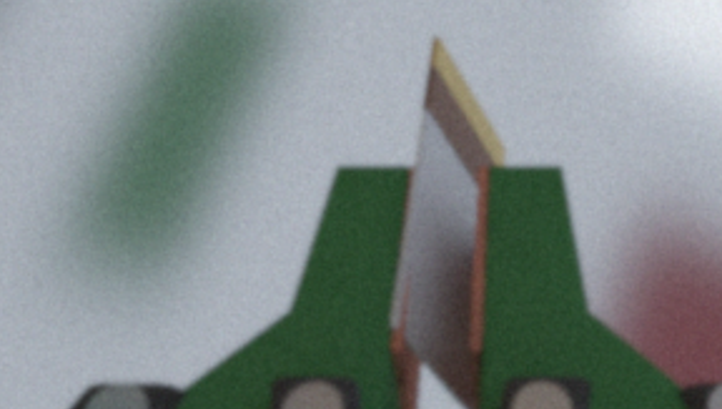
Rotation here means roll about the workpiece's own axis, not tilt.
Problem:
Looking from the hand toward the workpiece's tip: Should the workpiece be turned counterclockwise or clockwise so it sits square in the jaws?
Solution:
clockwise

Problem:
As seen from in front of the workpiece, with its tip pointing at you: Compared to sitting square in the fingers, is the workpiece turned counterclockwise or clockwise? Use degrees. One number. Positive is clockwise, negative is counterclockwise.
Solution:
19.7
